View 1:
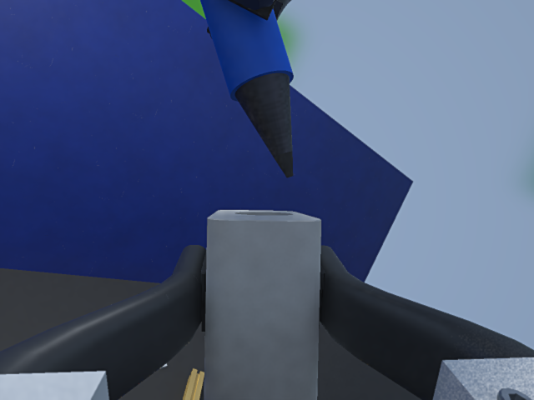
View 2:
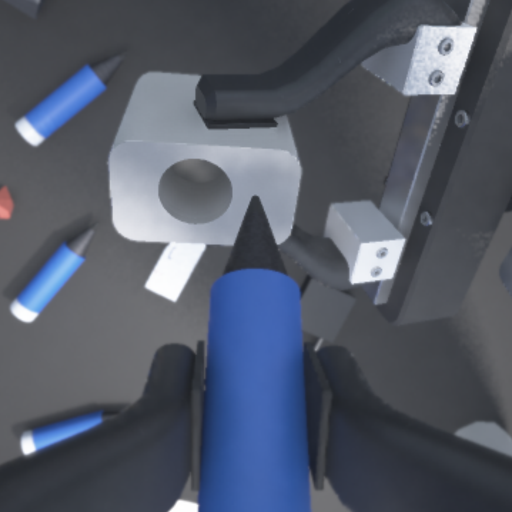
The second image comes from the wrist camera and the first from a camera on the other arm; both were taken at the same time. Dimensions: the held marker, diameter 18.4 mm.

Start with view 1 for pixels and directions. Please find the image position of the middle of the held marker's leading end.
[289, 177]
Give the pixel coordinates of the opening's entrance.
[263, 213]
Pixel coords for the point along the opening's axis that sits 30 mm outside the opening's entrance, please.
[265, 121]
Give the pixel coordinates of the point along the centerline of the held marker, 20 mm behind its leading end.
[268, 108]
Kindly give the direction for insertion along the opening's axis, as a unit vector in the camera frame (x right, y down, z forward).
[-0.02, 1.00, 0.01]
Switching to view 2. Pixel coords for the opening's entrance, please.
[195, 192]
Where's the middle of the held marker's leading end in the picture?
[255, 198]
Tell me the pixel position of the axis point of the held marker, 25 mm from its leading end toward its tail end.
[255, 289]
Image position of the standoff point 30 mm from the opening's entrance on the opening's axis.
[190, 263]
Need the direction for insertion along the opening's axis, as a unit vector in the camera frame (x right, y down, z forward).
[-0.05, -0.61, 0.79]
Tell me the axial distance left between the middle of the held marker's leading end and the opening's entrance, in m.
0.0112 m
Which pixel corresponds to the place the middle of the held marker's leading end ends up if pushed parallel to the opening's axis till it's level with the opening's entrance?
[252, 175]
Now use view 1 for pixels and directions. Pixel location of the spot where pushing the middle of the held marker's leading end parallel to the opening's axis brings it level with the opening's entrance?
[289, 216]
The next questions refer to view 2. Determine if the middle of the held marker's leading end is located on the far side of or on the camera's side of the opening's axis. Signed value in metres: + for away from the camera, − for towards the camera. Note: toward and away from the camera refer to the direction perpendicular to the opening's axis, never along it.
-0.0047
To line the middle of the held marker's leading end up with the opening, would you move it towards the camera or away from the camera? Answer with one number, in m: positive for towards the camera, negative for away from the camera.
-0.0047
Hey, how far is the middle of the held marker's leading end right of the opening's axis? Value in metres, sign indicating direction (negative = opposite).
0.0147
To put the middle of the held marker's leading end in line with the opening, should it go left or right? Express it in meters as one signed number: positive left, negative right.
0.0147
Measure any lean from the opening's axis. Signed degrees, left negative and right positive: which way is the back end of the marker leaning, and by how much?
-3°
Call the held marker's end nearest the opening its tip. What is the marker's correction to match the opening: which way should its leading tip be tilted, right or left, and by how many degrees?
Left, 3 degrees
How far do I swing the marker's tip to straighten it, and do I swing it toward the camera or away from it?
18°, away from the camera
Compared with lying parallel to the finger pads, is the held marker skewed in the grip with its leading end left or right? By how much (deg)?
Right, 1 degree
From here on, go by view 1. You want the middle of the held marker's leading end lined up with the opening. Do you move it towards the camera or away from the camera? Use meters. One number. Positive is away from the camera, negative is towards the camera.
0.0134
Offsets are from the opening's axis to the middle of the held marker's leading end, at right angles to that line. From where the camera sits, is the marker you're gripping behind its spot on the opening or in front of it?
In front
